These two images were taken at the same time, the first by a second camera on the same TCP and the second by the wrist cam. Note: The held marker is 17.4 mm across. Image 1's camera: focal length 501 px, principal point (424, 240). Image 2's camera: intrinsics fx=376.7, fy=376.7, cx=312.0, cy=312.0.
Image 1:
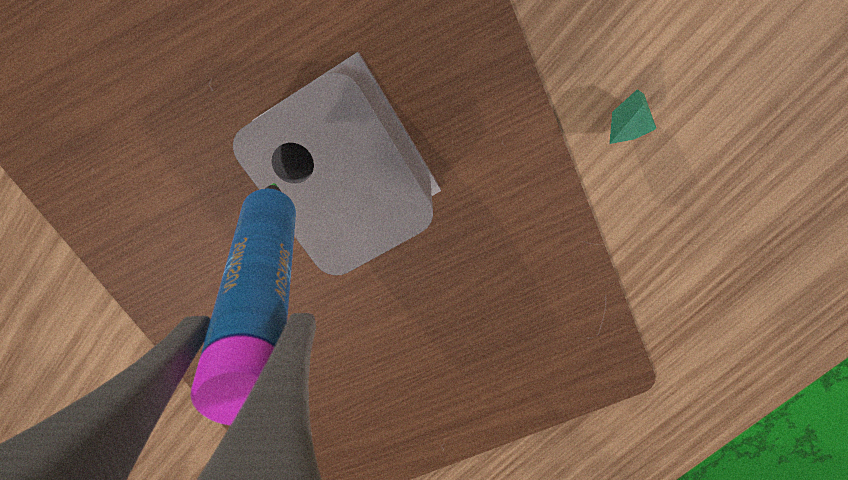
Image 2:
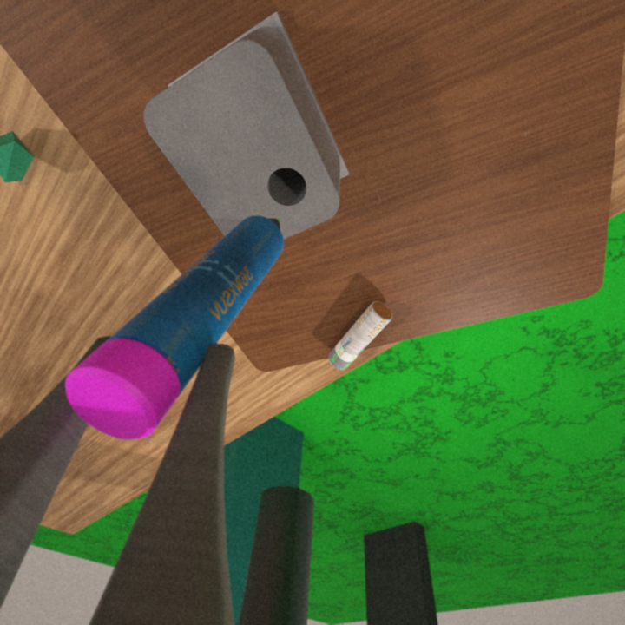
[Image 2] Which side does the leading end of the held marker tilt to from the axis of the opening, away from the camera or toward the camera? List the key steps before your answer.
Leading end at (277, 220)
50 mm back along its center line: (225, 277)
If it were straight, that would be at (255, 302)
The difference has a component of 13.5 px toward the camera
At about 2.61 px/mm, that's 13.5 / 2.61 = 5.2 mm
Its back end leans asin(5.2 / 50) = 6° that way, so its leading end points away from the camera
Answer: Away
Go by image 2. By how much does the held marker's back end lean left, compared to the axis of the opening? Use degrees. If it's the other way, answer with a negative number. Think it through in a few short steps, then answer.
Leading end at (277, 220)
50 mm back along its center line: (225, 277)
If it were straight, that would be at (255, 302)
The difference has a component of 34.4 px left
At about 3.52 px/mm, that's 34.4 / 3.52 = 9.8 mm
Its back end leans asin(9.8 / 50) = 11° that way, so its leading end points right
Answer: 11
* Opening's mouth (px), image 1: (292, 163)
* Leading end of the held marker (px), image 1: (273, 185)
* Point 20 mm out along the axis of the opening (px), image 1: (280, 176)
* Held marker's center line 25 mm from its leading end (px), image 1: (268, 217)
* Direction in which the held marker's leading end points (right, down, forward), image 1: [-0.17, -0.52, 0.84]
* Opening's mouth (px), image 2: (287, 187)
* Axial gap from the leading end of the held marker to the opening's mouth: 31.0 mm
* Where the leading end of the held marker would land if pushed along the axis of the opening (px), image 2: (286, 187)
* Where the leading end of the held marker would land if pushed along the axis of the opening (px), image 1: (293, 163)
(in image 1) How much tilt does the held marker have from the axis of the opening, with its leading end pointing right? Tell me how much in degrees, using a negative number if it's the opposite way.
-10
